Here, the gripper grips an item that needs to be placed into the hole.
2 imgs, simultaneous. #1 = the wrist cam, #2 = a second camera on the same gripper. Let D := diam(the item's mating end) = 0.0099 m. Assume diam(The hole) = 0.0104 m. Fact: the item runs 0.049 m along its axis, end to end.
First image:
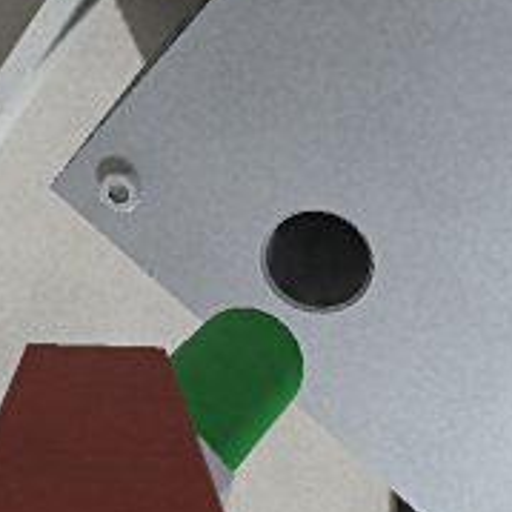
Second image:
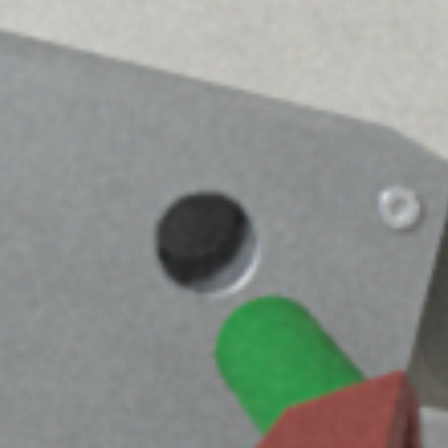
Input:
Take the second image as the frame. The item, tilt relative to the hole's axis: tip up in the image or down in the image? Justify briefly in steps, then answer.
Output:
Tip at [268, 348]
10 mm back along its center line: [302, 393]
If it were straight, that would be at [285, 378]
The difference has a component of 16.3 px down in the image
At about 11.52 px/mm, that's 16.3 / 11.52 = 1.4 mm
Its back end leans asin(1.4 / 10) = 8° that way, so its tip points up in the image
Final answer: up
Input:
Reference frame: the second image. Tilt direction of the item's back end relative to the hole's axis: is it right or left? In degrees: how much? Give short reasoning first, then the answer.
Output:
Tip at [268, 348]
10 mm back along its center line: [302, 393]
If it were straight, that would be at [285, 378]
The difference has a component of 16.9 px right
At about 11.83 px/mm, that's 16.9 / 11.83 = 1.4 mm
Its back end leans asin(1.4 / 10) = 8° that way, so its tip points left
Final answer: right, 8°
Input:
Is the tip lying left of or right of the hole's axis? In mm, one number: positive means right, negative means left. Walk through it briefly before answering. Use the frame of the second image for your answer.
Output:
Tip at [268, 348], hole at [207, 244]
Gap along the axis ≈ 27.9 mm
Pushed straight in, it lands at [229, 281]
Its miss has a component of 20.9 px right
Scale that way ≈ 9.56 px/mm
Offset = 20.9 / 9.56 = 2.2 mm
Final answer: +2.2
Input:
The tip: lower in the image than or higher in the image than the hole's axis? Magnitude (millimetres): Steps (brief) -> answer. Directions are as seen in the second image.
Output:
Tip at [268, 348], hole at [207, 244]
Gap along the axis ≈ 27.9 mm
Pushed straight in, it lands at [229, 281]
Its miss has a component of 37.6 px down in the image
Scale that way ≈ 9.52 px/mm
Offset = 37.6 / 9.52 = 3.9 mm
Final answer: lower, 3.9 mm
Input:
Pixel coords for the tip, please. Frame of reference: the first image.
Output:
[246, 363]
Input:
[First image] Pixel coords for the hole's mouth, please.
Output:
[316, 262]
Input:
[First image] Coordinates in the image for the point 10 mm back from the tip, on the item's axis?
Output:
[209, 403]
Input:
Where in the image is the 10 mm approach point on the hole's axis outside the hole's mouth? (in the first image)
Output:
[294, 310]
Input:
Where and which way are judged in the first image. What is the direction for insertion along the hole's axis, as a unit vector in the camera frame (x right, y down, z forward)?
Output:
[0.30, -0.58, 0.76]
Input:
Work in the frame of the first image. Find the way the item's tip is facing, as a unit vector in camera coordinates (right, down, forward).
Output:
[0.37, -0.41, 0.84]
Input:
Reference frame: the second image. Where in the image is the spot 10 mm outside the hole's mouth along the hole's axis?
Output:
[218, 264]
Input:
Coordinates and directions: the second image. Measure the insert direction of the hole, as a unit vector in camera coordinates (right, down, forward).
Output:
[-0.24, -0.38, 0.89]
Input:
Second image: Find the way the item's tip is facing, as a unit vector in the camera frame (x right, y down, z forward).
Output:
[-0.37, -0.49, 0.79]
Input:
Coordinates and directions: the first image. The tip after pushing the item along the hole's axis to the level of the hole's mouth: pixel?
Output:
[315, 220]
